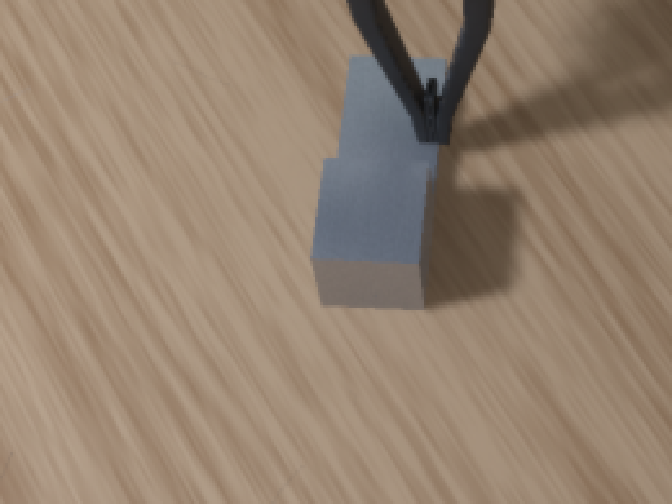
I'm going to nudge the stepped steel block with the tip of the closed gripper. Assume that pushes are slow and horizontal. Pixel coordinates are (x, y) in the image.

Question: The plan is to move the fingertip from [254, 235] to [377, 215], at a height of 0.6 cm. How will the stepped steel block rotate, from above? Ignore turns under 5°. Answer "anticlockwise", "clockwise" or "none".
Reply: none
